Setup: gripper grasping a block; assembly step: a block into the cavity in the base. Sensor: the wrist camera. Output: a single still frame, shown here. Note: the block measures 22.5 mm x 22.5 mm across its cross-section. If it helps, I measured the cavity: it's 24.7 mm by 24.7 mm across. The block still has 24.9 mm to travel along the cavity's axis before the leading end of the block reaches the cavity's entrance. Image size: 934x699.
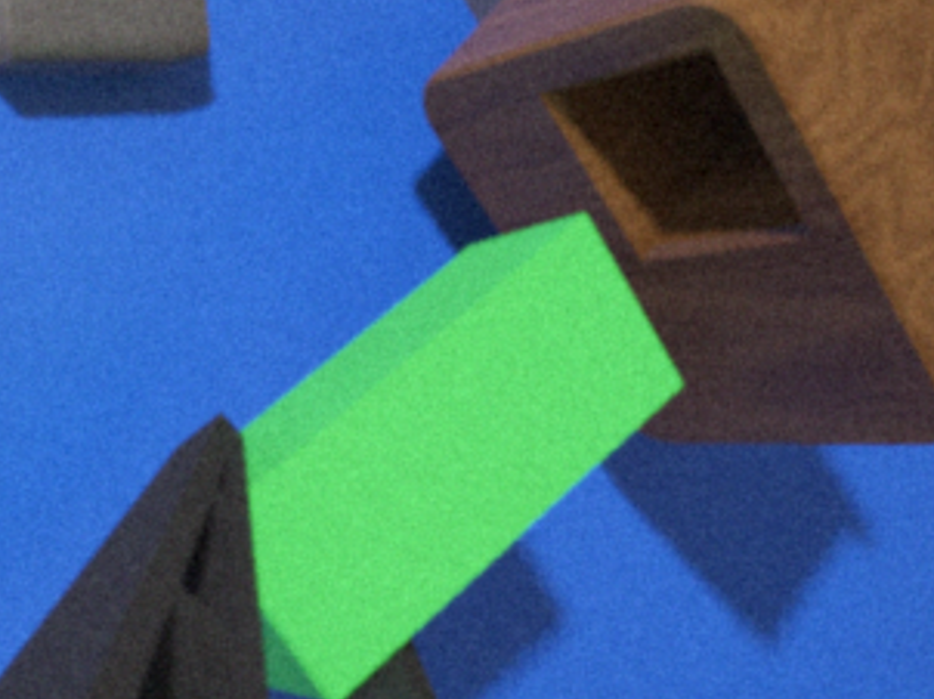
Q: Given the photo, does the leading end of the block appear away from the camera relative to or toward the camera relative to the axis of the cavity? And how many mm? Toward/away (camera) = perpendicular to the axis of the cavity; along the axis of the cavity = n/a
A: 0.1 mm away

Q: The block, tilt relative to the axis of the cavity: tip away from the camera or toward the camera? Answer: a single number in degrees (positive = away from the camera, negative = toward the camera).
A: 0

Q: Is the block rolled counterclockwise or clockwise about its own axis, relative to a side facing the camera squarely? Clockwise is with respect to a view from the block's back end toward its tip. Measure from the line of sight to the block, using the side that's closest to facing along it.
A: Clockwise

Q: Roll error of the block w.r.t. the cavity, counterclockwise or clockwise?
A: Counterclockwise

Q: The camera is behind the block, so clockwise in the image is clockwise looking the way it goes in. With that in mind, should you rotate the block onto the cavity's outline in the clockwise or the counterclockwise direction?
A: Rotate it in the clockwise direction.

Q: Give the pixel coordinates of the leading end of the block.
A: [574, 310]

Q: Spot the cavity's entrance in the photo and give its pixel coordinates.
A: [672, 163]

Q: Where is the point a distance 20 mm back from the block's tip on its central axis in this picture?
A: [458, 410]

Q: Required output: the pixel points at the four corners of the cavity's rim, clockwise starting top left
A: [551, 99], [704, 58], [800, 231], [645, 252]

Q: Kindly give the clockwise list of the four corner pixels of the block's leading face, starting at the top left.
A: [477, 246], [587, 215], [680, 378], [564, 392]

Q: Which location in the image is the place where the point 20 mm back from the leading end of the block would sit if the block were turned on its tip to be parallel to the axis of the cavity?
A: [478, 429]

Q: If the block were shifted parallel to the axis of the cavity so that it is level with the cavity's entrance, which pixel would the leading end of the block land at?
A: [684, 174]
